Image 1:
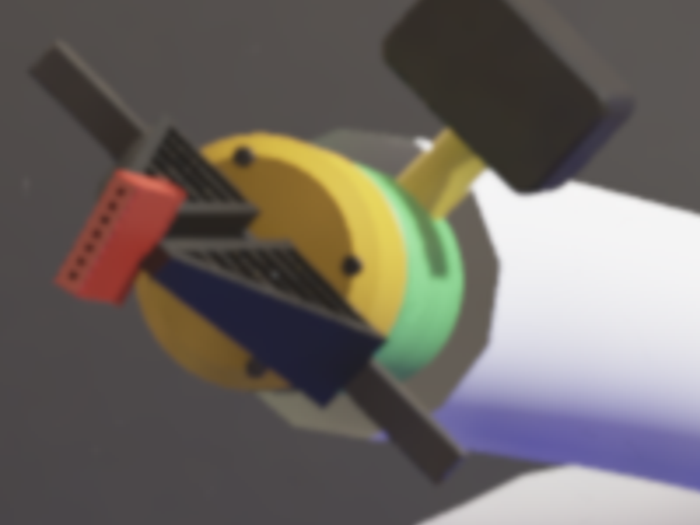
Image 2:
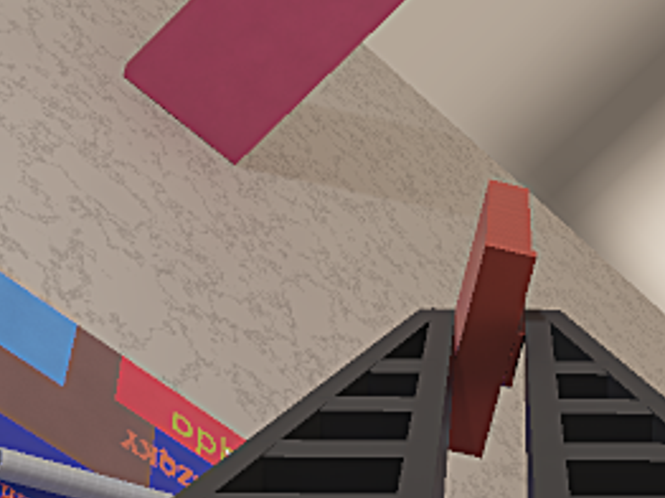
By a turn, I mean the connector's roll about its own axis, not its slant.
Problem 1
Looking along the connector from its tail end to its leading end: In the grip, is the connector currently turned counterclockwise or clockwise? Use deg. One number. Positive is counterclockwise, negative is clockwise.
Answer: -13.4
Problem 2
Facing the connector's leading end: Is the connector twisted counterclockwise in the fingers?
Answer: Yes
